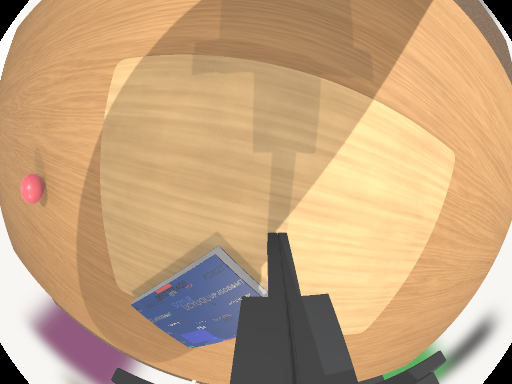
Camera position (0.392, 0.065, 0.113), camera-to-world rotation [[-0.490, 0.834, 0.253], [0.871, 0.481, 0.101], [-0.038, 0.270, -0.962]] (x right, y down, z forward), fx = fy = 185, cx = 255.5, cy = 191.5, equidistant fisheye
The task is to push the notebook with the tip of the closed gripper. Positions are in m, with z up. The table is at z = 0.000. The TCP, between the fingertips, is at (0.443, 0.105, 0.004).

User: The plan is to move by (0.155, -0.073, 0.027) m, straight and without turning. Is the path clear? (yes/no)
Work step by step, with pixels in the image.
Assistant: Path of the gripper's tip: (276, 239) to (133, 321)
Height above the table: 0.004 m to 0.031 m
After 0.030 m, a finger hits the notebook at (232, 272).
Answer: no
